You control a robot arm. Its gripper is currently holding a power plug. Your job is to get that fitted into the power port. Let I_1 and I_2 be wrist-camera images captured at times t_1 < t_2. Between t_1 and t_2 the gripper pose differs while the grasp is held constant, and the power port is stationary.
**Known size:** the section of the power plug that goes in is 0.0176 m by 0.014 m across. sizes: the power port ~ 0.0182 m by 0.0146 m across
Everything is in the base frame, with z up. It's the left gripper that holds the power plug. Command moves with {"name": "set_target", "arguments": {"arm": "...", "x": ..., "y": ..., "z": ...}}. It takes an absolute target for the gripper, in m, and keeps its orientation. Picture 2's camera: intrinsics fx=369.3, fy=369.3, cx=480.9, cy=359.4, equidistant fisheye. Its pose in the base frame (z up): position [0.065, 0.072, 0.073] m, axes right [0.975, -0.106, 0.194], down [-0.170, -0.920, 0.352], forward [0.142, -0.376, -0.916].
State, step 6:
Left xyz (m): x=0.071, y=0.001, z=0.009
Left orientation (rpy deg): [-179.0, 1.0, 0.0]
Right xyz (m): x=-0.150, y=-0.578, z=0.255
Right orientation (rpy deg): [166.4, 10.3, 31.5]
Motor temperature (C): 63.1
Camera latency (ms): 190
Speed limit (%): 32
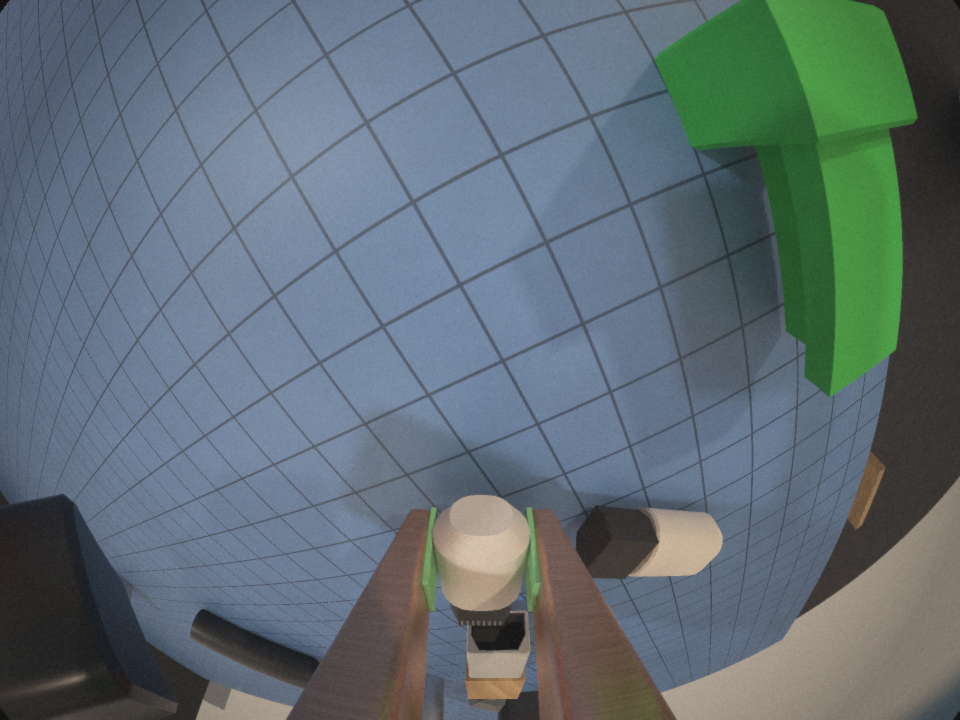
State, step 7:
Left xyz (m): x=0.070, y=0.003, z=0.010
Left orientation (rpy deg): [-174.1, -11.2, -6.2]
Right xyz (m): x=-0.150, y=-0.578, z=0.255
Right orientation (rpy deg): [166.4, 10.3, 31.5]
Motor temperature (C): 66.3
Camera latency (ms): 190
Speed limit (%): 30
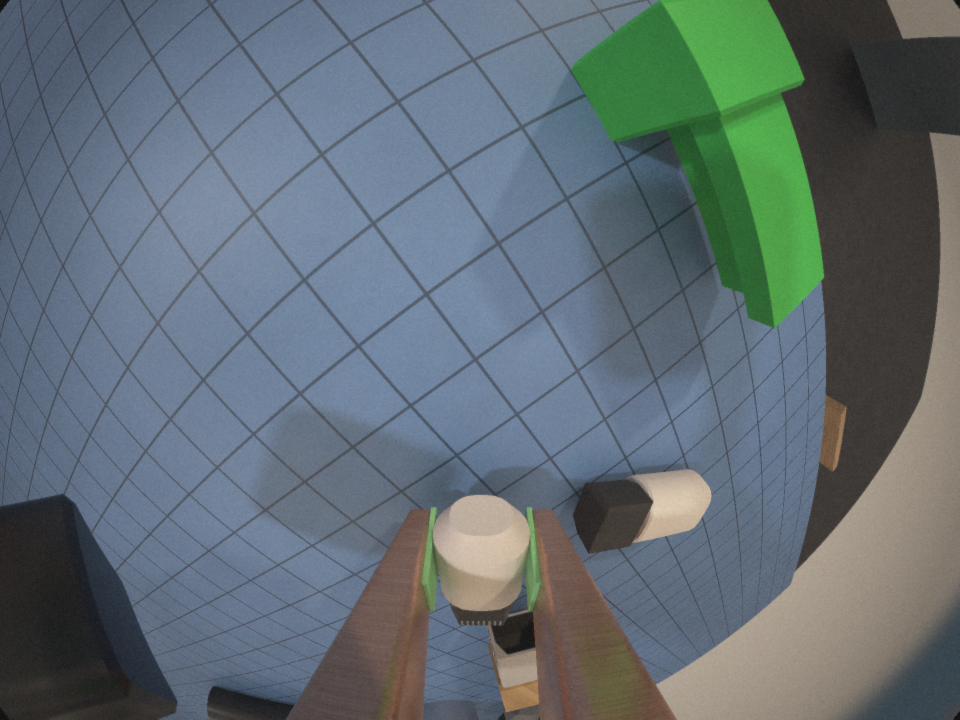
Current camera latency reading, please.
190 ms
